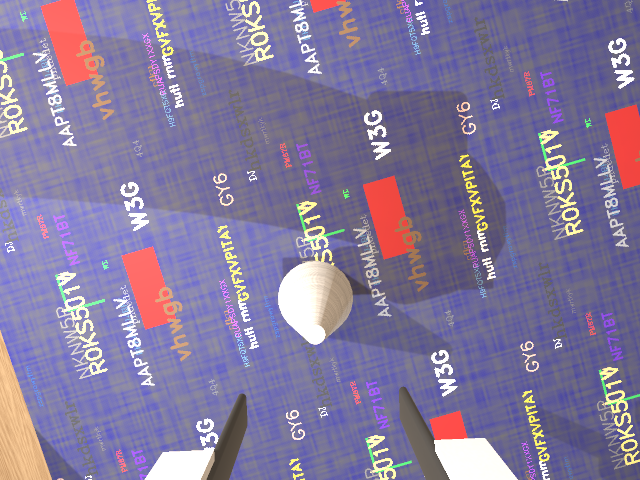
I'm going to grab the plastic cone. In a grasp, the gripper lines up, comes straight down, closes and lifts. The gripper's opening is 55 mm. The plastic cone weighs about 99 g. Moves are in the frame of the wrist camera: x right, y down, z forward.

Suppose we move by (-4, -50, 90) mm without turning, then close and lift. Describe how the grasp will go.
The fingers miss it, and close on air.

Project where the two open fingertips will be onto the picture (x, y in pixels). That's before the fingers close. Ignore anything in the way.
(272, 257) and (359, 254)
